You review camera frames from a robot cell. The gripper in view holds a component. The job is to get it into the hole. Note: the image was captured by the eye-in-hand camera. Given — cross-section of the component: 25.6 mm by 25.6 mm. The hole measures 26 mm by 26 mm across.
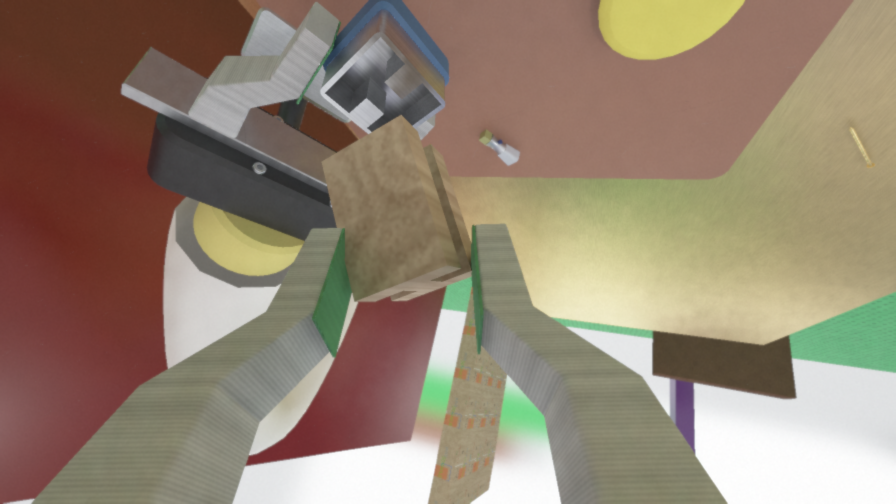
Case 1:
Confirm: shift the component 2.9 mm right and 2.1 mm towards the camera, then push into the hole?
No. That move goes the wrong way. Swing the component's back end 19° left and 12° towards the camera, pivoting on its tip. Twist it 12° counterclockwise, as seen from its back end. Move the component 2.9 mm left and 2.1 mm towards the camera. Then slide it straight in.
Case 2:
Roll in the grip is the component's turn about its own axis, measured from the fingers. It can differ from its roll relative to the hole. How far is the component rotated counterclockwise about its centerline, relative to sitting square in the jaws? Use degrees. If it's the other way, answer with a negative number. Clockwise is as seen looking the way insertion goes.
+22
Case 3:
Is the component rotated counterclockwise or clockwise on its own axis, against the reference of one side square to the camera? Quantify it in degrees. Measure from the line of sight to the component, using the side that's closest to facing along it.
Counterclockwise, 25°
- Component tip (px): (386, 158)
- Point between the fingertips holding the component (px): (411, 247)
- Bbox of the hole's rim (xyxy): [324, 44, 441, 140]
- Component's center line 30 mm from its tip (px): (414, 254)
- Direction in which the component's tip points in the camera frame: [-0.29, -0.93, 0.22]
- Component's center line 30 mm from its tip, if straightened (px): (377, 246)
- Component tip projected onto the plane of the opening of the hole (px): (392, 106)
